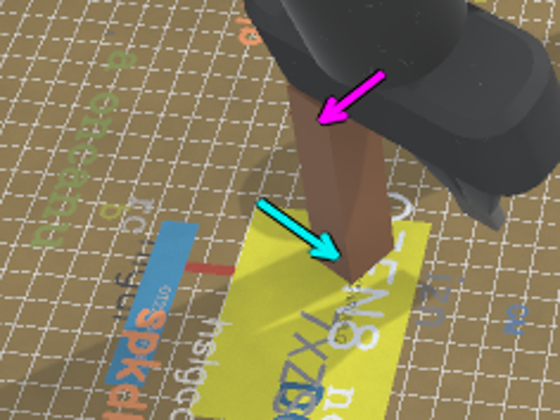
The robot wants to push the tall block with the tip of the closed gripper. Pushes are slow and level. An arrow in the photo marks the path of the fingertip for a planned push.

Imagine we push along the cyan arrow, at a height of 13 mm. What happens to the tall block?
It slides, and turns counterclockwise by about 60° (seen from above).
